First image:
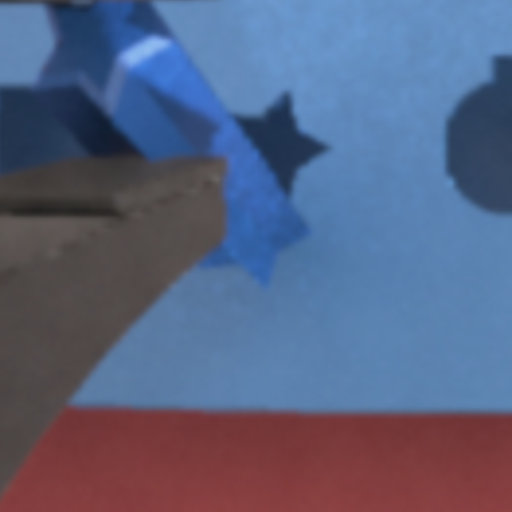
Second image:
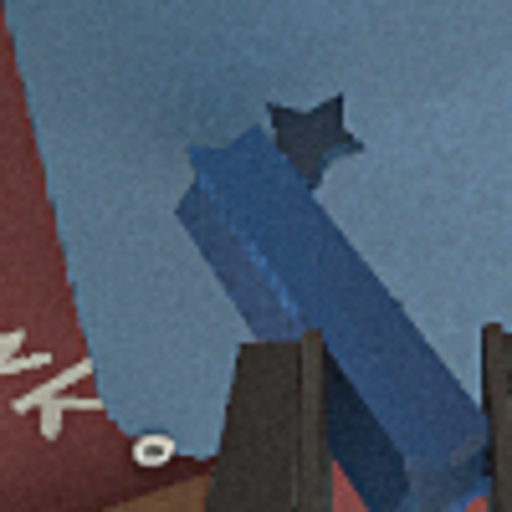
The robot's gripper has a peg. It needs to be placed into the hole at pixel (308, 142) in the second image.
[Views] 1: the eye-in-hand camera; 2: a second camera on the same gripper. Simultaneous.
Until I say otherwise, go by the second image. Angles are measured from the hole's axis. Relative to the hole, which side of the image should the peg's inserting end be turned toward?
Right

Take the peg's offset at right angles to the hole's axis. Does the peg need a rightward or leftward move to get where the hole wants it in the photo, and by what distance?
Rightward, 9.7 mm

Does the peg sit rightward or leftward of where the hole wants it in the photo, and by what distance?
Leftward, 9.7 mm

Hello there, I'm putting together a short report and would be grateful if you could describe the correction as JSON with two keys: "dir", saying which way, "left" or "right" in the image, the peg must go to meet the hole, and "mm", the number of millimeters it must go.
{"dir": "right", "mm": 9.7}
